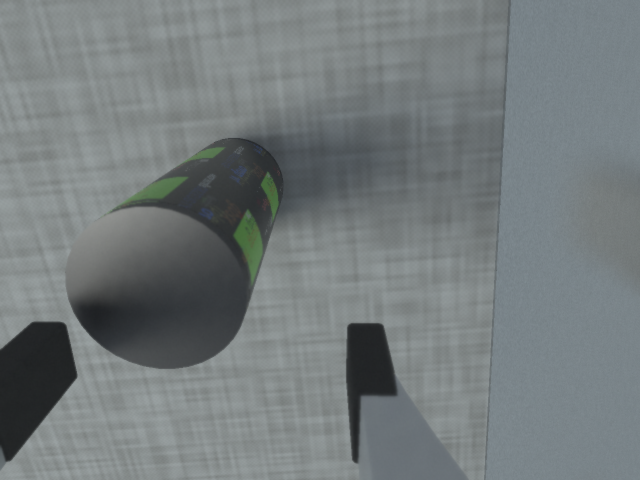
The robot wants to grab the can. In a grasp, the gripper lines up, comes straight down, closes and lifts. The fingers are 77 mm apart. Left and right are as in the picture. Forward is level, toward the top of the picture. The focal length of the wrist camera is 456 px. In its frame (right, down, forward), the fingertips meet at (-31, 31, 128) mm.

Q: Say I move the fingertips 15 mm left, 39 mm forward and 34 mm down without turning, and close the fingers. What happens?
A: It slips out as the fingers close.

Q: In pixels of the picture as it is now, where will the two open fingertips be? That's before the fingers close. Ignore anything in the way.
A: (57, 186) and (297, 186)

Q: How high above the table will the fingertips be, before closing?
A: 111 mm

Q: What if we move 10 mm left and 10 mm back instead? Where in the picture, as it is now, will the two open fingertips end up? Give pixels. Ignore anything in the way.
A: (43, 379) and (309, 380)

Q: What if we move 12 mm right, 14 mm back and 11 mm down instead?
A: (135, 369) and (380, 370)
